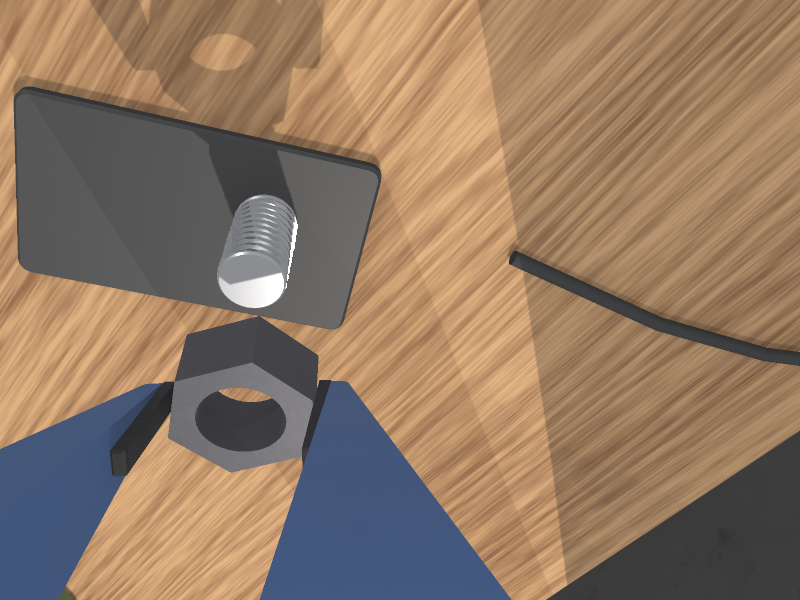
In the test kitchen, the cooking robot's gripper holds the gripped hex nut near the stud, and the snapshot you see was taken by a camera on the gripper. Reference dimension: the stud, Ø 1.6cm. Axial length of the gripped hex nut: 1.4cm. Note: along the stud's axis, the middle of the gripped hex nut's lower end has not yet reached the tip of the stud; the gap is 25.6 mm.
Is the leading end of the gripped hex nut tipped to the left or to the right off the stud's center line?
left

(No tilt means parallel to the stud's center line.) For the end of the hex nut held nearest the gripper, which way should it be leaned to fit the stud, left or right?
left
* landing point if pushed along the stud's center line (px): [264, 297]

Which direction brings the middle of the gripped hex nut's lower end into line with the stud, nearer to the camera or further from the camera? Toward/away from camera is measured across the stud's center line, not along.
nearer

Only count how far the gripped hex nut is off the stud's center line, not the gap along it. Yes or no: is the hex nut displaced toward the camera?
No

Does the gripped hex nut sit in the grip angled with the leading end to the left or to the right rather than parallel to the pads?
left

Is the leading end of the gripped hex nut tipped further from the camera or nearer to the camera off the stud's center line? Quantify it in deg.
1° nearer
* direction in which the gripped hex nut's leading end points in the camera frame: [-0.04, -0.60, 0.80]
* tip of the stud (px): [251, 281]
